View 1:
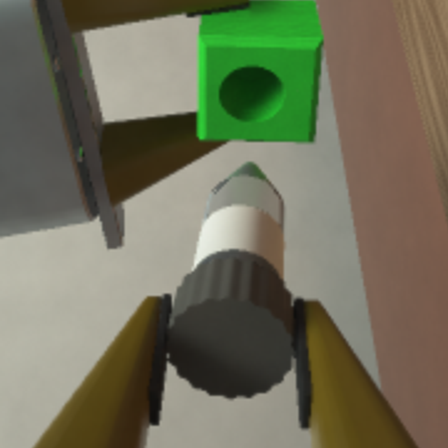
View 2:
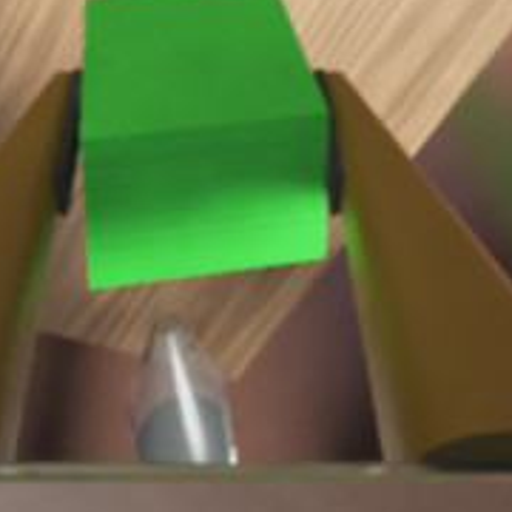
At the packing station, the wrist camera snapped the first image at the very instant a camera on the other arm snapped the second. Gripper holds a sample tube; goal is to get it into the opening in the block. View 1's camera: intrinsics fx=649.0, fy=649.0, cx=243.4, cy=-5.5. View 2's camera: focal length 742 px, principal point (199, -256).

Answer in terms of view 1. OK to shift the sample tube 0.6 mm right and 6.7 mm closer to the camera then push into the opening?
Not yet. Tilt the sample tube's tail end 4° right and 5° farther from the camera, pivoting on its tip. Then make that move, and slide it straight in.
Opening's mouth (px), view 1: (251, 94)
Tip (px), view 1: (250, 169)
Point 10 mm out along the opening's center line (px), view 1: (251, 112)
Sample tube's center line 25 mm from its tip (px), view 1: (243, 229)
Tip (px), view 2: (165, 323)
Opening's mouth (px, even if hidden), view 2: (197, 199)
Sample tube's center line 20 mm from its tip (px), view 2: (178, 407)
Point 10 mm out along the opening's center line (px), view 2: (198, 242)
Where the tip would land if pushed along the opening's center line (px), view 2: (161, 205)
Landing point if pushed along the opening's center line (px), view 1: (249, 113)
